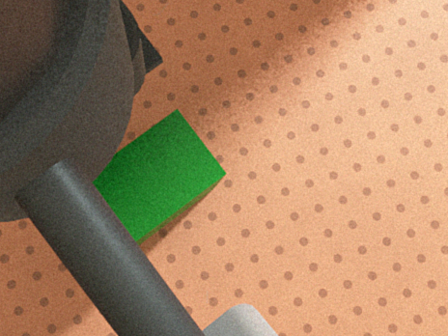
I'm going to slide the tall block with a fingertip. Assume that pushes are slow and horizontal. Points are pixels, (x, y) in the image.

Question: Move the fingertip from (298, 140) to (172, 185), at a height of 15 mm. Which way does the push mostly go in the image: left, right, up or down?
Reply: left

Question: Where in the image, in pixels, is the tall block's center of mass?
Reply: (152, 188)

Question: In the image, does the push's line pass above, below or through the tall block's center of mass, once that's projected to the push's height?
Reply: Through it

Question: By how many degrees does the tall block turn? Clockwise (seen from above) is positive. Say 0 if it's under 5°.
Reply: 0
